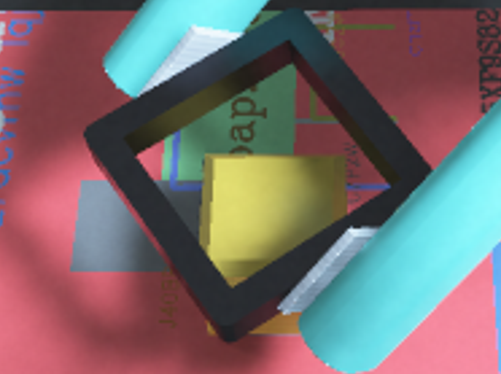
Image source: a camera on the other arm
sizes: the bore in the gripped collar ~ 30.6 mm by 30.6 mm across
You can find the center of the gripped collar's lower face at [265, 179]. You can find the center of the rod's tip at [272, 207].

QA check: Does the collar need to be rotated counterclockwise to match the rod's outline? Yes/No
No
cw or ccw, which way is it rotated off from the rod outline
ccw
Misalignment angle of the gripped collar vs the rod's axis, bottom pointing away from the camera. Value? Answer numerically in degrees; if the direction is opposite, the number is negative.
7.0
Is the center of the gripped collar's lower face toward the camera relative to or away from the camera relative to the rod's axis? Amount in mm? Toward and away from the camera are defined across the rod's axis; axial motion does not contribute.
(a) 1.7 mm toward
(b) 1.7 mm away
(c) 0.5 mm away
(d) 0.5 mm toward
a
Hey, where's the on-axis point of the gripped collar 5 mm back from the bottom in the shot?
[262, 165]
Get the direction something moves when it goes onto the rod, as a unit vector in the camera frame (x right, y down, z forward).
[-0.02, 0.52, 0.85]
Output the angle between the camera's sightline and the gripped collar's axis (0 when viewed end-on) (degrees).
27.2
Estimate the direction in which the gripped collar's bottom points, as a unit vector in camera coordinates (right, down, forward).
[-0.02, 0.41, 0.91]
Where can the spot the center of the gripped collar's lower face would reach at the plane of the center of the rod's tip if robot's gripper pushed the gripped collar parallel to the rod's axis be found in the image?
[269, 216]
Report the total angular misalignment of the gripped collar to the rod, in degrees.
7.1
